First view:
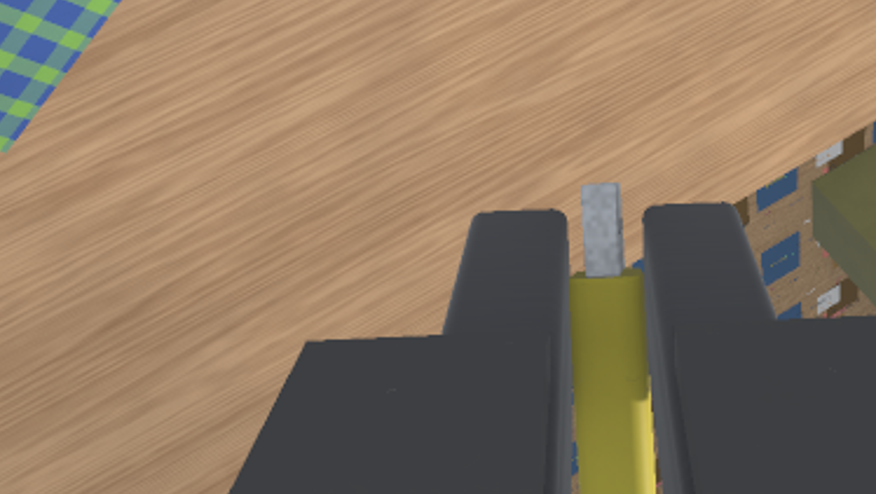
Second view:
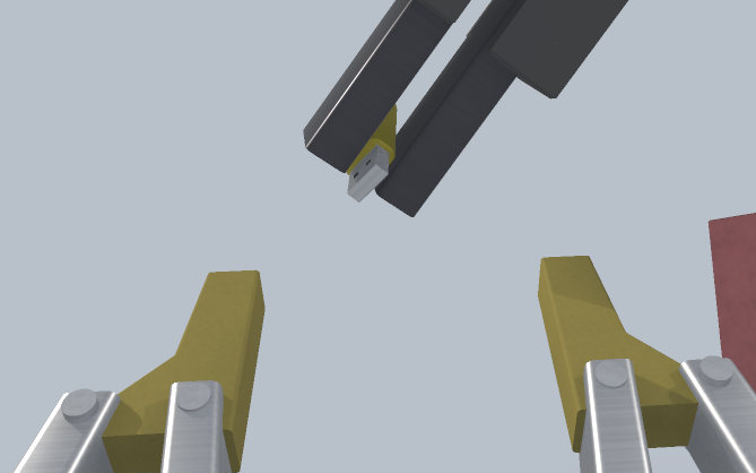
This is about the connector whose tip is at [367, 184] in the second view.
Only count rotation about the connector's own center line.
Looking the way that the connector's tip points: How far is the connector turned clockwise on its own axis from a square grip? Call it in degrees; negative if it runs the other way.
-4.5

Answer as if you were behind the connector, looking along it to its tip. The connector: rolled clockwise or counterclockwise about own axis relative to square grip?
counterclockwise

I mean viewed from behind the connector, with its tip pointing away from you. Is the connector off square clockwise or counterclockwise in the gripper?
counterclockwise

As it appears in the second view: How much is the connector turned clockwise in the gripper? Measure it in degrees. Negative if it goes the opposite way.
4.5
